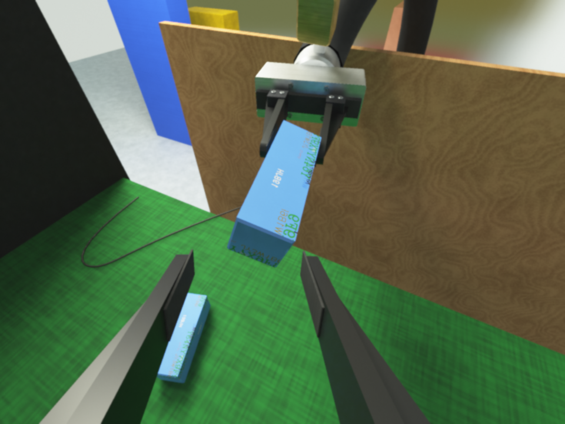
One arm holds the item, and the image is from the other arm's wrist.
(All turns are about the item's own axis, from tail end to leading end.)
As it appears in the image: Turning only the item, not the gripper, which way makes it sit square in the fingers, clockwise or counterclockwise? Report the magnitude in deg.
counterclockwise, 19°
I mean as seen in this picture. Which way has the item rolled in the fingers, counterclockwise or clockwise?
clockwise
